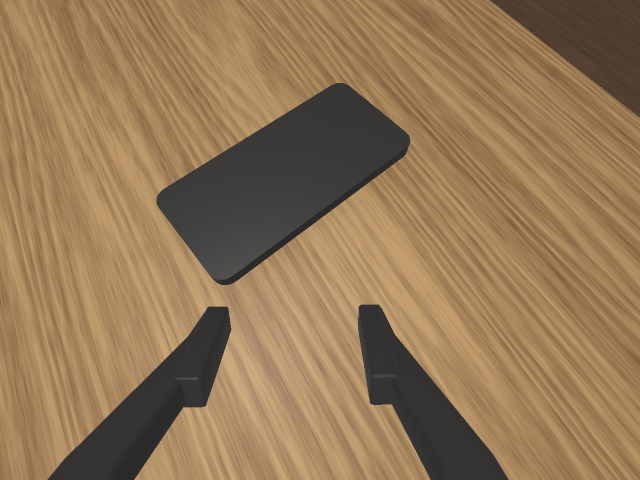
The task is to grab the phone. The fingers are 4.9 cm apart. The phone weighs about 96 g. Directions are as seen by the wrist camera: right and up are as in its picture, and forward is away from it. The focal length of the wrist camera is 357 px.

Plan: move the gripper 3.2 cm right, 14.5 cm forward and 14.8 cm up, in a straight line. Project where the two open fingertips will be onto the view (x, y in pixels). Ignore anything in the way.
[317, 90] and [379, 90]

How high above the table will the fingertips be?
-0.3 cm

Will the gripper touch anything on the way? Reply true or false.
true

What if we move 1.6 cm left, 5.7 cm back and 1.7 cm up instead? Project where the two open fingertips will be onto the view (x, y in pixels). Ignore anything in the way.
[96, 299] and [315, 297]

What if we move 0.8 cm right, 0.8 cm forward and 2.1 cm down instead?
[254, 366] and [374, 365]

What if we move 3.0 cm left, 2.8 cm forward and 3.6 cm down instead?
[180, 383] and [287, 382]

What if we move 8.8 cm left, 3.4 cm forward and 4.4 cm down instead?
[64, 394] and [167, 393]
